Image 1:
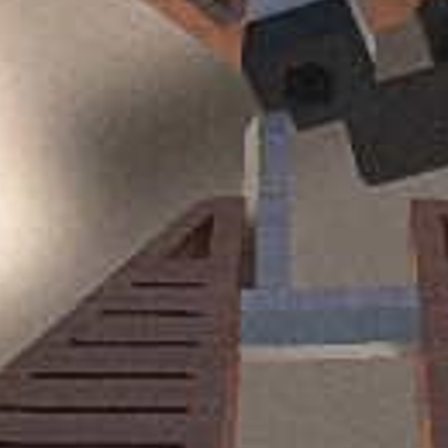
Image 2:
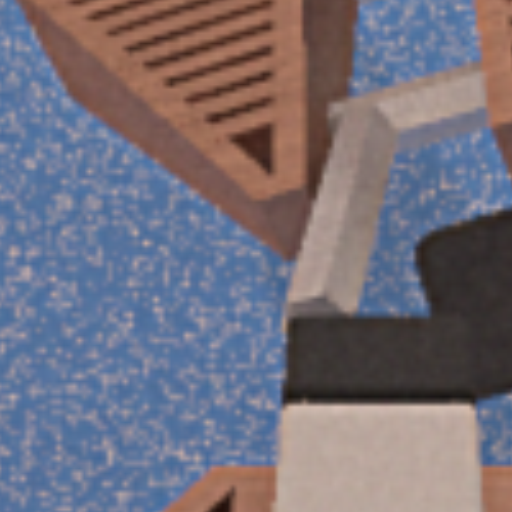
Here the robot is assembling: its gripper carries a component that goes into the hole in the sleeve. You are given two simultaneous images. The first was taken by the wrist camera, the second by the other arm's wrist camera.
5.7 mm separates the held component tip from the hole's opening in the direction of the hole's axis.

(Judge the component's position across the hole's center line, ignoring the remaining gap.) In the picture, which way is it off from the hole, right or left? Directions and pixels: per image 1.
left
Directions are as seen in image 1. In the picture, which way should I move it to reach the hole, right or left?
right
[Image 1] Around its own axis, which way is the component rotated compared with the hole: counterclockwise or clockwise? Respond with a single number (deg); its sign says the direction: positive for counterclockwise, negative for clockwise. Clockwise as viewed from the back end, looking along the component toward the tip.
-20
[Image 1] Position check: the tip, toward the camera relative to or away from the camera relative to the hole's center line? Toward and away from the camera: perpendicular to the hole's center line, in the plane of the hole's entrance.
Away
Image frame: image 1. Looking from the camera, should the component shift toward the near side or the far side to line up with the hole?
Near side
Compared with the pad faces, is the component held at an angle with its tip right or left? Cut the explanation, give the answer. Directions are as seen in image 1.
Left
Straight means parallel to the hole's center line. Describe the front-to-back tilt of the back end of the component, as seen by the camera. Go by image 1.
Leaning toward the camera
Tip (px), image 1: [272, 131]
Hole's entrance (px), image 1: [309, 87]
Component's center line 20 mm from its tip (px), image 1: [273, 224]
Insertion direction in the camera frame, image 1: [0.01, -0.54, 0.84]
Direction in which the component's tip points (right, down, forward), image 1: [-0.04, -0.40, 0.91]
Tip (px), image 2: [317, 324]
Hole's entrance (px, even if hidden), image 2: [378, 379]
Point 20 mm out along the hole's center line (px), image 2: [378, 225]
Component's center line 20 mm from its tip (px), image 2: [349, 206]
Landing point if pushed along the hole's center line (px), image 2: [315, 371]
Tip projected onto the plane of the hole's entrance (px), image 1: [274, 102]
